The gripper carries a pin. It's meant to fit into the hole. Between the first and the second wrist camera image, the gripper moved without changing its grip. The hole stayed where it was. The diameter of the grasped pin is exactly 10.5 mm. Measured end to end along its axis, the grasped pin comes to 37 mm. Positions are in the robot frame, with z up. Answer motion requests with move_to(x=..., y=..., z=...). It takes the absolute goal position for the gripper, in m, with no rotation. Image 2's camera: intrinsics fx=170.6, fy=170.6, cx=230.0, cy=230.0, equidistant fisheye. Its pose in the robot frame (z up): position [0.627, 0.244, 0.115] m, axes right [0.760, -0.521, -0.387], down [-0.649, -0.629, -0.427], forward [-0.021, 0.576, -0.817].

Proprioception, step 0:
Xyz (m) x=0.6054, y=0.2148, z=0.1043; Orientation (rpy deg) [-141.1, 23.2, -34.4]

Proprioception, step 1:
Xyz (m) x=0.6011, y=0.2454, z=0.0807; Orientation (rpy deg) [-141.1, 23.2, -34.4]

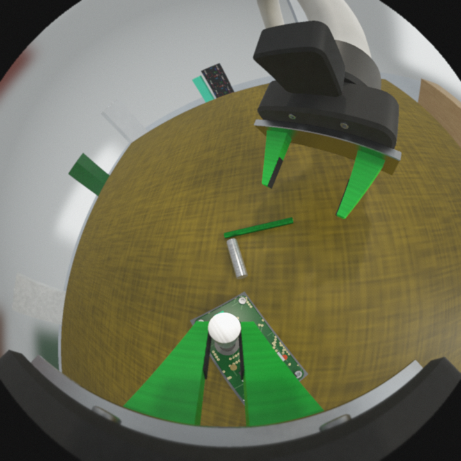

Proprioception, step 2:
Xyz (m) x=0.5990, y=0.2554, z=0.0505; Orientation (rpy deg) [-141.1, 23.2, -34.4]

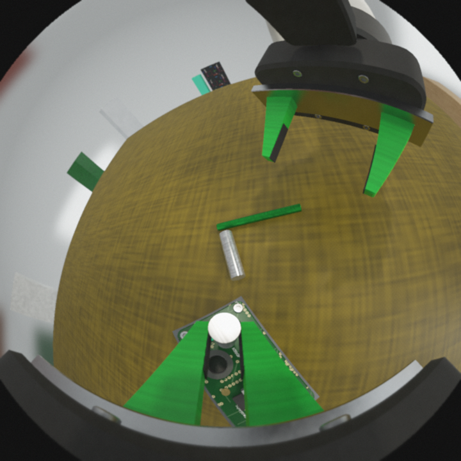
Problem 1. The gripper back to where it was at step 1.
move_to(x=0.6011, y=0.2454, z=0.0807)
